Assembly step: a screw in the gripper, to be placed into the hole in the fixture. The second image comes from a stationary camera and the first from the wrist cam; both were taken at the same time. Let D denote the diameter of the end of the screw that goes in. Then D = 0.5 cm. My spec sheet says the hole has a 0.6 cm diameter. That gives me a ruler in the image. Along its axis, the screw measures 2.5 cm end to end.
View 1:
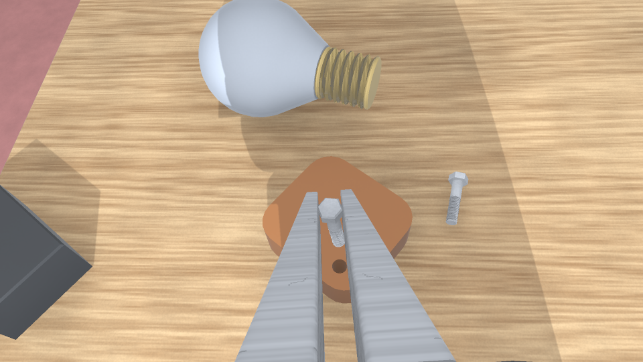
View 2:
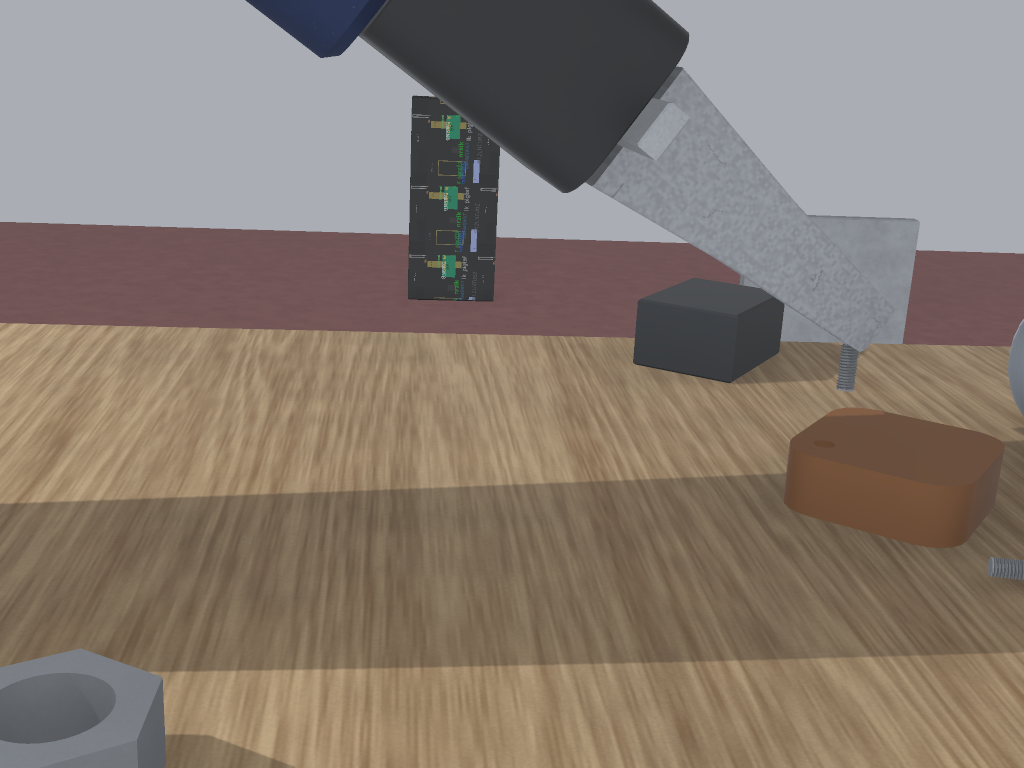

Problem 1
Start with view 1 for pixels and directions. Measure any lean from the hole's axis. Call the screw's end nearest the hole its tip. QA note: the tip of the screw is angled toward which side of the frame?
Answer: Right

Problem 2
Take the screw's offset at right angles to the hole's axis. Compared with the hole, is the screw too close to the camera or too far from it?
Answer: Too far

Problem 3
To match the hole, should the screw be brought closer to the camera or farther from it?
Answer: Closer

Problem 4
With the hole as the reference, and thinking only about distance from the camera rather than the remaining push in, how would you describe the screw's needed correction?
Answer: Closer to the camera

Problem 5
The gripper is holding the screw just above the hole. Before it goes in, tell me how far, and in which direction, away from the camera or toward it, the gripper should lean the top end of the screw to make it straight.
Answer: 2 degrees, toward the camera
